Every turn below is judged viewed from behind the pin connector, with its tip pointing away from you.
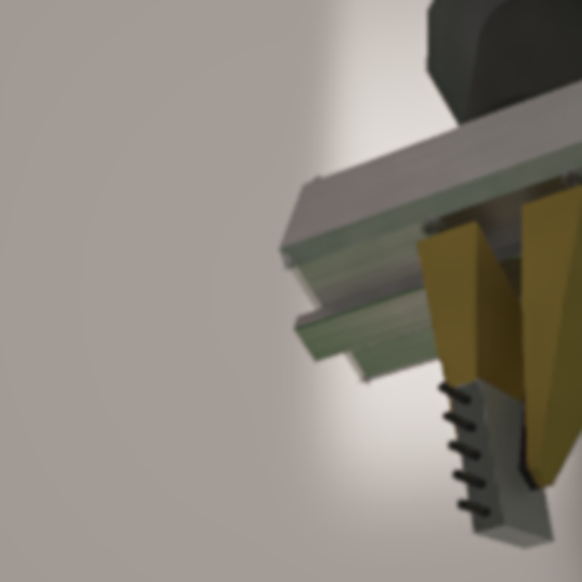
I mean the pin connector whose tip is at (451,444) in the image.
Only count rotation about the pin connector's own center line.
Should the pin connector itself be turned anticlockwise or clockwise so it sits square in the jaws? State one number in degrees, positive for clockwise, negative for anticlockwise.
0
